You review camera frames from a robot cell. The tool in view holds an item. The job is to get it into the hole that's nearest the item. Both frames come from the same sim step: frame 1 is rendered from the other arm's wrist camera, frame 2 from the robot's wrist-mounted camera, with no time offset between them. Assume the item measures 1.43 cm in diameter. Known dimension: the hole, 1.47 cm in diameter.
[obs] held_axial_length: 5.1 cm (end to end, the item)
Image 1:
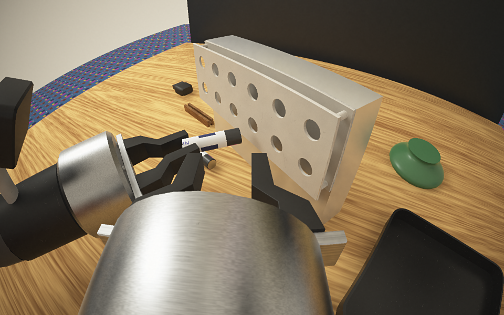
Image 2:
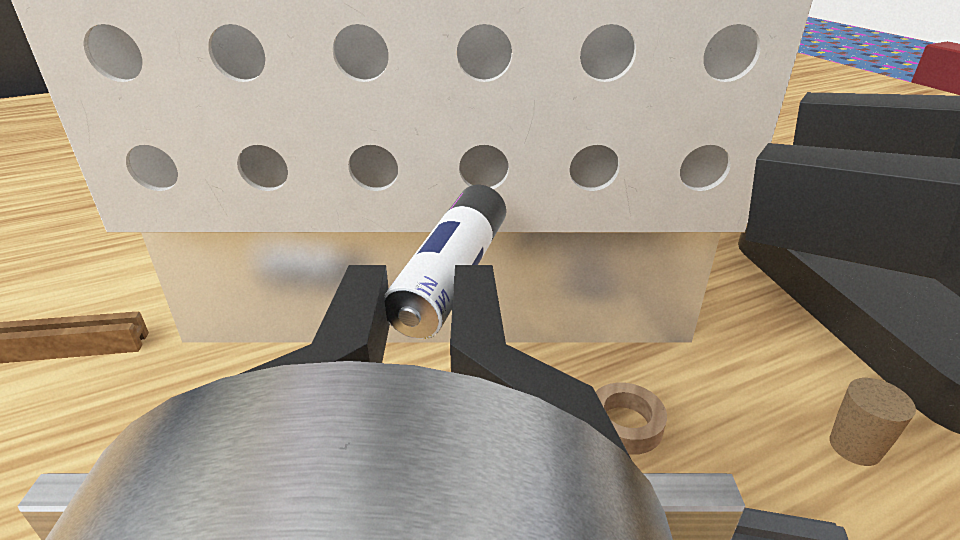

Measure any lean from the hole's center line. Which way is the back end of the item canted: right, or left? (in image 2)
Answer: It's canted left.
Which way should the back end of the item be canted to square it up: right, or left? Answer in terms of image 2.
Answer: It should be canted right.
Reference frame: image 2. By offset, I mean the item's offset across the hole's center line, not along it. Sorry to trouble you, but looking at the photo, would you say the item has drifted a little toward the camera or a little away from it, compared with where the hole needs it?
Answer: away
